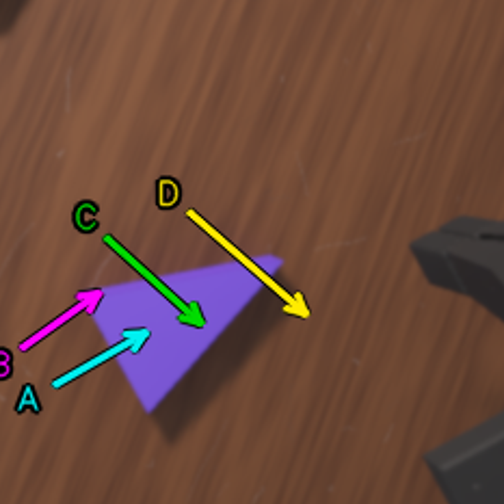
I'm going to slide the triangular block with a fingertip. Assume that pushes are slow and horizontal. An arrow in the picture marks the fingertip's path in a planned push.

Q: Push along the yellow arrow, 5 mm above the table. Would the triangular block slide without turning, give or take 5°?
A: No.
